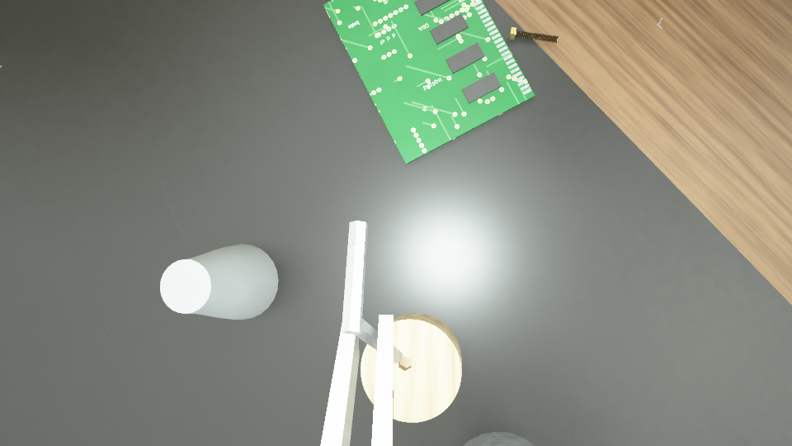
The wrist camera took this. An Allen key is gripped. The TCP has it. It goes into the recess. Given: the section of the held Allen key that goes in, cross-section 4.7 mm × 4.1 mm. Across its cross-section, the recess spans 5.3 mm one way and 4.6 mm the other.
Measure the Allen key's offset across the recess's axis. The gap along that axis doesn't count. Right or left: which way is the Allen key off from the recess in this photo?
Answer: It's off to the left.
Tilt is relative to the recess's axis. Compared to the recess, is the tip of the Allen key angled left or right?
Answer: Right.
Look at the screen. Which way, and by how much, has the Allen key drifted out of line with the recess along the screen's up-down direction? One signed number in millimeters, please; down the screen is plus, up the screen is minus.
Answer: -3.1 mm
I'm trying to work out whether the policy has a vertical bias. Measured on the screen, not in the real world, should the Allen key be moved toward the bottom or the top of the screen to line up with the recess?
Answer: Bottom
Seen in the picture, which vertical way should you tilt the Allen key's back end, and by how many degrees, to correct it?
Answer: Down, 15.8°
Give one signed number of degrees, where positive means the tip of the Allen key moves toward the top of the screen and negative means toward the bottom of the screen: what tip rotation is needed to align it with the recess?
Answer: 15.8
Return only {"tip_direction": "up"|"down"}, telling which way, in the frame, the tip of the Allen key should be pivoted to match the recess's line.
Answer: {"tip_direction": "up"}
